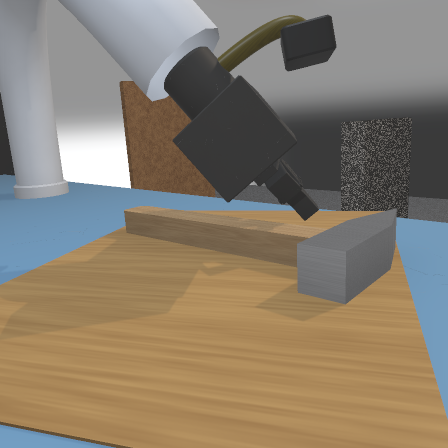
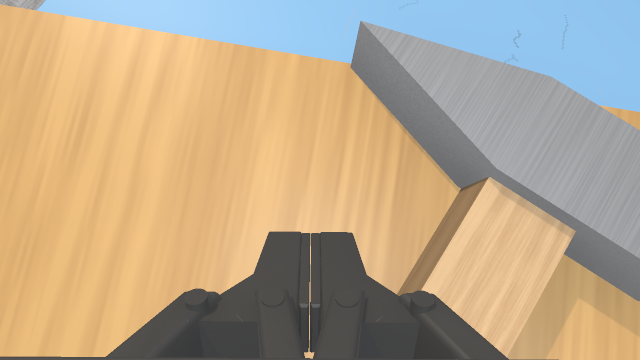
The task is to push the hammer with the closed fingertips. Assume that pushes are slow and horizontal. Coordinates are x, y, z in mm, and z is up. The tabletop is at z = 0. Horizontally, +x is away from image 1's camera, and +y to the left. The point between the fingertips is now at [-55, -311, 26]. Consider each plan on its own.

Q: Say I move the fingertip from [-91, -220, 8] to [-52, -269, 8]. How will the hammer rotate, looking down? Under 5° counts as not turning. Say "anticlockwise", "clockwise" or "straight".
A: clockwise

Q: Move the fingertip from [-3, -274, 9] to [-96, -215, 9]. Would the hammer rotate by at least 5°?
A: Yes.

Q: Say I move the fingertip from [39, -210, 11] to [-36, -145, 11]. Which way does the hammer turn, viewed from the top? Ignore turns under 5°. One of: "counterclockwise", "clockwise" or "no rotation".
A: counterclockwise

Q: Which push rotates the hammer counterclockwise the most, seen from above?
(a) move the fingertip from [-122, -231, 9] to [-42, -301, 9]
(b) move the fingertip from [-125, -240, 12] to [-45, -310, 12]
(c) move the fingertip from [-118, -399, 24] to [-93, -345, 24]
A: (c)

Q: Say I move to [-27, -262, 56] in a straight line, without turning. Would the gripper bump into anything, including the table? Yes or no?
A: No
